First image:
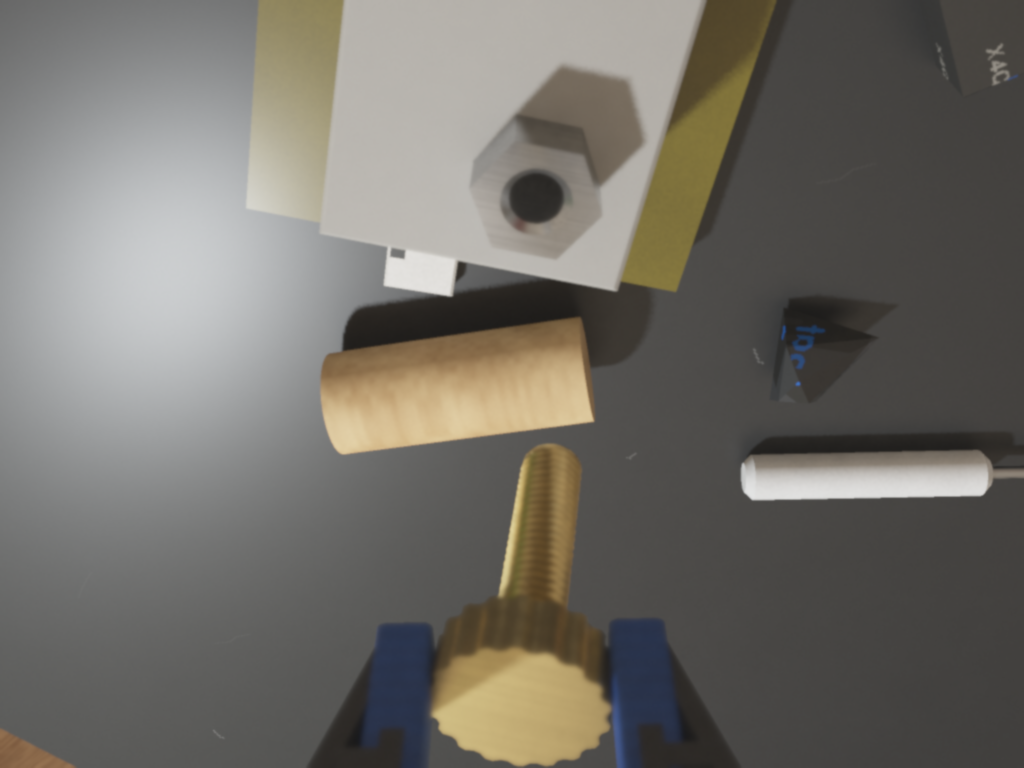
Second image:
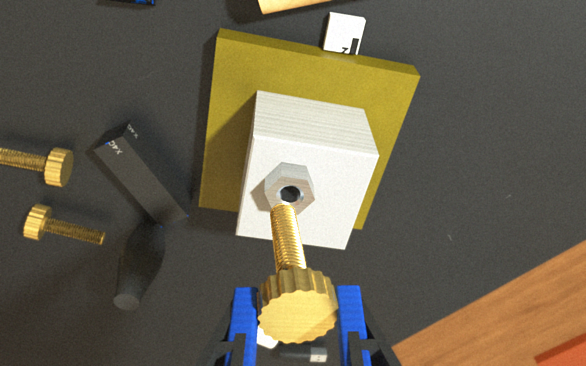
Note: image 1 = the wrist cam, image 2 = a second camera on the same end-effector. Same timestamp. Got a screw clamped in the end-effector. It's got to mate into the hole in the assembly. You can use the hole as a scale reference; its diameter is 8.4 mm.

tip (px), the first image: (552, 465)
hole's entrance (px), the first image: (536, 202)
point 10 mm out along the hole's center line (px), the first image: (535, 234)
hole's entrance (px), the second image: (290, 196)
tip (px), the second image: (282, 212)
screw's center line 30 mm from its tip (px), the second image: (294, 288)
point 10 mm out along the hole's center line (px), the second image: (290, 212)
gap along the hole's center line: 36 mm
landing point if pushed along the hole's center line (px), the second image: (282, 150)
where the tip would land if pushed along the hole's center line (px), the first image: (552, 322)

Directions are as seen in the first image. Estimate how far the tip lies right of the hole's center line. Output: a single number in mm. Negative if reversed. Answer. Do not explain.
3

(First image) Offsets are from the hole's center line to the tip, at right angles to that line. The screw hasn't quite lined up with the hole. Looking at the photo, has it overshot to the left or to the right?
It has overshot to the right.

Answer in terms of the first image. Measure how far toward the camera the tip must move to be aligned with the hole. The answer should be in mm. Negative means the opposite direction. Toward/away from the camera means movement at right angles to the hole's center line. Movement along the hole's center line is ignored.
21

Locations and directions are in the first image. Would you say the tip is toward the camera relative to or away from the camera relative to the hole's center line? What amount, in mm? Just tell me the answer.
away, 21 mm

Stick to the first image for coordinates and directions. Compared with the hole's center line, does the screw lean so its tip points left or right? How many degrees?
right, 5°

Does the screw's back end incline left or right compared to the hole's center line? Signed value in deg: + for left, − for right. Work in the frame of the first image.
5

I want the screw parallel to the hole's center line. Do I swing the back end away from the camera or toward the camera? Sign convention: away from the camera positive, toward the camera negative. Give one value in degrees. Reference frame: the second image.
0
